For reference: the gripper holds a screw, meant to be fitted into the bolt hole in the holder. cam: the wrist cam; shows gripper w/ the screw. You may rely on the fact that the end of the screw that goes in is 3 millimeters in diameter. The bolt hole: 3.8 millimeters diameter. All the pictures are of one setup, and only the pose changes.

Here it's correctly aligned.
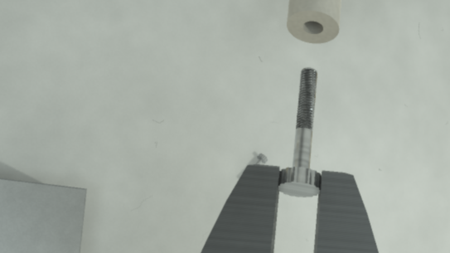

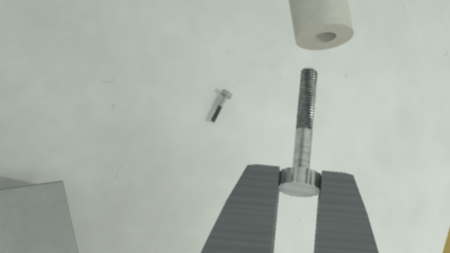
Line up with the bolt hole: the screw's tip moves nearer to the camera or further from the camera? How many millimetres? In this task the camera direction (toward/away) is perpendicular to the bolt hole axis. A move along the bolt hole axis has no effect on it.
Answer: Nearer, 8.9 mm
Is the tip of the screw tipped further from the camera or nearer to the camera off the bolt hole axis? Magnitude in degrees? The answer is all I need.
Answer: Further, 12 degrees
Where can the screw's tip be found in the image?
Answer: (309, 71)

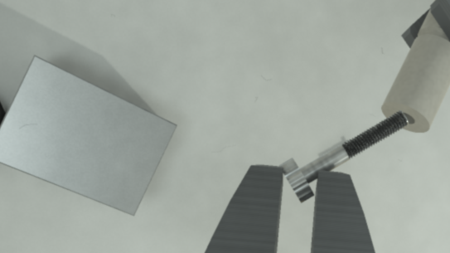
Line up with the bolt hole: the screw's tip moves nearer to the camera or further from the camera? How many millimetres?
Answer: Further, 6.2 mm
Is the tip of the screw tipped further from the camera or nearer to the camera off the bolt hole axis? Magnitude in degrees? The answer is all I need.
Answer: Nearer, 9 degrees
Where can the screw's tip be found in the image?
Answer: (404, 117)

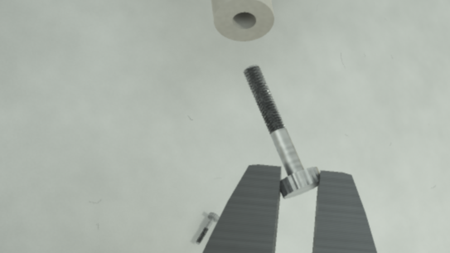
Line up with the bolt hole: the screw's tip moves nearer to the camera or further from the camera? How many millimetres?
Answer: Nearer, 6.9 mm
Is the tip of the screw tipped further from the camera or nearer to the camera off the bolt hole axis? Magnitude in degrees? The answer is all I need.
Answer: Nearer, 16 degrees
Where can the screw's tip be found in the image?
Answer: (251, 69)

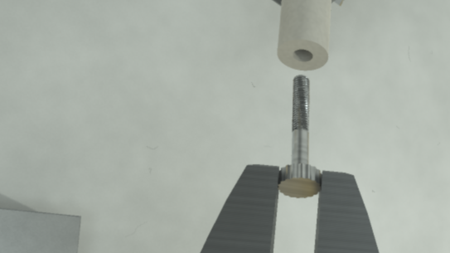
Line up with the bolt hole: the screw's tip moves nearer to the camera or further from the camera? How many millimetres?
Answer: Further, 1.0 mm
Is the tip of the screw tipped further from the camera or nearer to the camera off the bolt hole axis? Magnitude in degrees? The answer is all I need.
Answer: Further, 6 degrees
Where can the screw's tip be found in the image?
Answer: (301, 79)

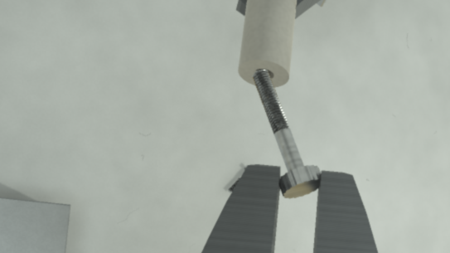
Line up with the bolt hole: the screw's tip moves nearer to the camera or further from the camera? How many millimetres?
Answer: Further, 6.8 mm
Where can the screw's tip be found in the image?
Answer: (260, 74)

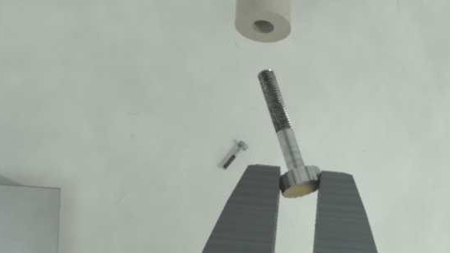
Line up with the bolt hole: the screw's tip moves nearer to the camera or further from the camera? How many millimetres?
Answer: Nearer, 3.6 mm
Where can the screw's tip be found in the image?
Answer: (265, 73)

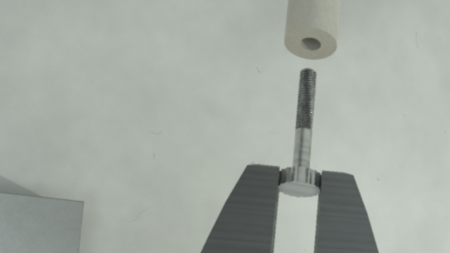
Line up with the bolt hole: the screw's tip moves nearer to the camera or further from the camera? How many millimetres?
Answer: 0.0 mm
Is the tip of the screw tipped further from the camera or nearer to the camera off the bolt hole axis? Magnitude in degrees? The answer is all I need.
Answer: 0 degrees
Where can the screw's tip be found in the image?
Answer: (308, 72)
